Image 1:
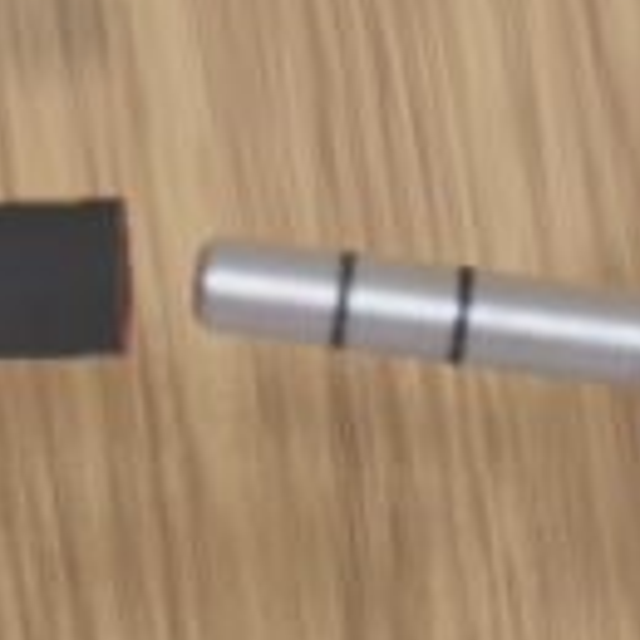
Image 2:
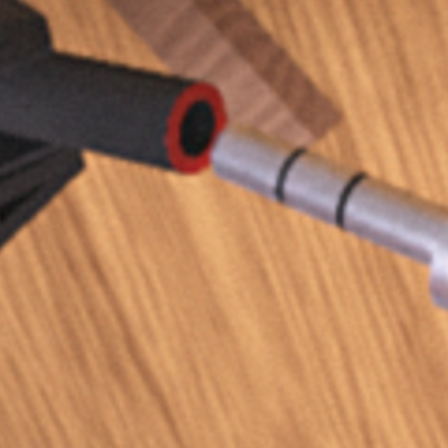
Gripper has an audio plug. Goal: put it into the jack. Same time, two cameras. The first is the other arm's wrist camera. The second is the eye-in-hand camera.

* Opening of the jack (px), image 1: (125, 276)
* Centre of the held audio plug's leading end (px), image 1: (196, 280)
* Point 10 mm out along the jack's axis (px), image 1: (280, 272)
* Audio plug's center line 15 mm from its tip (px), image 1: (428, 311)
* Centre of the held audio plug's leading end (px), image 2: (224, 147)
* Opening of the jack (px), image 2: (197, 128)
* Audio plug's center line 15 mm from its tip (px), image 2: (341, 196)
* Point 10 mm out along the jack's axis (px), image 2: (274, 146)
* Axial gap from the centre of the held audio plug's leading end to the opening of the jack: 5 mm
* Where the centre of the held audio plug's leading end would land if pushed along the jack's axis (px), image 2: (189, 139)
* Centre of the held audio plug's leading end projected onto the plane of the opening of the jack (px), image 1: (124, 282)
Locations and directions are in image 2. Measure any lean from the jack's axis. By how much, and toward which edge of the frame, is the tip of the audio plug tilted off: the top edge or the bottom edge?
8° toward the top edge
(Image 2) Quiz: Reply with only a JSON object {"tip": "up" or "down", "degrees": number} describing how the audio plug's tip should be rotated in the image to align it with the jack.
{"tip": "down", "degrees": 8}
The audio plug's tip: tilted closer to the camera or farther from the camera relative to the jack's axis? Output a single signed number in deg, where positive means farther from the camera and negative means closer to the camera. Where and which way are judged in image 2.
-4
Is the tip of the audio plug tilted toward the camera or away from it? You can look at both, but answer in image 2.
toward
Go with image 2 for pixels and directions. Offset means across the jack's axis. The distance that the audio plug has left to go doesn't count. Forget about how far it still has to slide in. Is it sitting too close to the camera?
Yes
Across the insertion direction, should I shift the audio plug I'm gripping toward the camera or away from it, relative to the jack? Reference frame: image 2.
I should shift it away from the camera.
